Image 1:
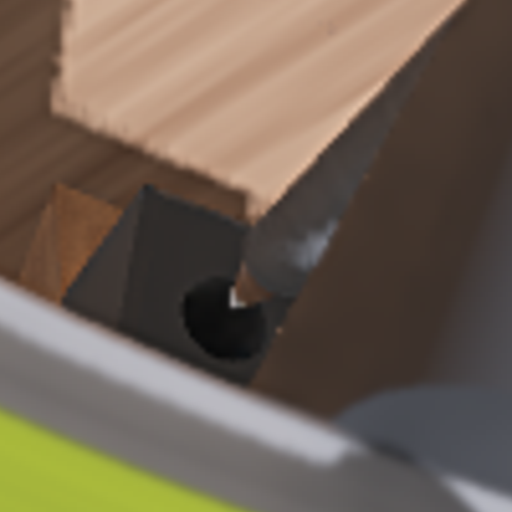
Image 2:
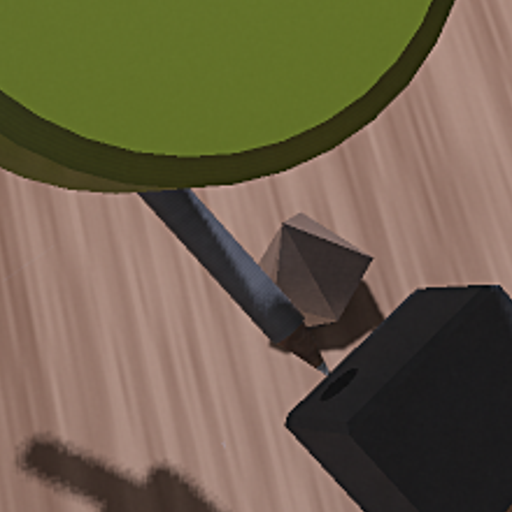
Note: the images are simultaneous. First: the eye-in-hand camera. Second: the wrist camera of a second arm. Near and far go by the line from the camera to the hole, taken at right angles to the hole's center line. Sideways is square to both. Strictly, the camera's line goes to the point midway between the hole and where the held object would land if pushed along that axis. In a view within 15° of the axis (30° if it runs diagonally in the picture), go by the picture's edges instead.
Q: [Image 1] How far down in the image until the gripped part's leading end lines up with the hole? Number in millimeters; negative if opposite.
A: +0.3
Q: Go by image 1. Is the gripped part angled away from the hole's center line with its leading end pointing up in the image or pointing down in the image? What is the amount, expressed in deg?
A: 0°
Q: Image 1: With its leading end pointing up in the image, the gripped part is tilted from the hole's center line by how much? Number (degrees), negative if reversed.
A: 0
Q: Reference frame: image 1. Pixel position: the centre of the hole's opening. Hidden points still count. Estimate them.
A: (224, 319)
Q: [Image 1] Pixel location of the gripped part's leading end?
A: (234, 305)
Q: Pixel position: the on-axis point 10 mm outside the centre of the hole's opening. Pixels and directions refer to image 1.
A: (264, 278)
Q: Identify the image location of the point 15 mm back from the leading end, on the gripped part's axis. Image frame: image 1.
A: (297, 240)
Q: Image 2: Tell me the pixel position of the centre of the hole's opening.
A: (339, 384)
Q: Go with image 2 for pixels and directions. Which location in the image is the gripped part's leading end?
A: (329, 375)
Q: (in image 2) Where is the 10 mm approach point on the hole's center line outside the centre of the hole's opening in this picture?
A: (302, 343)
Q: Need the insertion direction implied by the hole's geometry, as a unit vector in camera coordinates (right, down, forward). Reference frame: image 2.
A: [0.60, 0.74, 0.32]
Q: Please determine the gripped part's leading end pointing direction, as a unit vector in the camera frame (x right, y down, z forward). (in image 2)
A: [0.60, 0.74, 0.32]
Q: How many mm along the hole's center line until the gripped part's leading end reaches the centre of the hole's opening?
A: 2.3 mm
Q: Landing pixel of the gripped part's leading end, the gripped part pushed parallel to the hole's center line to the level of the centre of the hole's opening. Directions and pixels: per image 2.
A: (337, 384)
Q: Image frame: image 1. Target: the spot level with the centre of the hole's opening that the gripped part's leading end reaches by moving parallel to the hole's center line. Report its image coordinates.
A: (225, 313)
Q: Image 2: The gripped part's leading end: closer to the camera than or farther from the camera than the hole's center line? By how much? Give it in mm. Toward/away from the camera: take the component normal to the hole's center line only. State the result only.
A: 0.6 mm farther
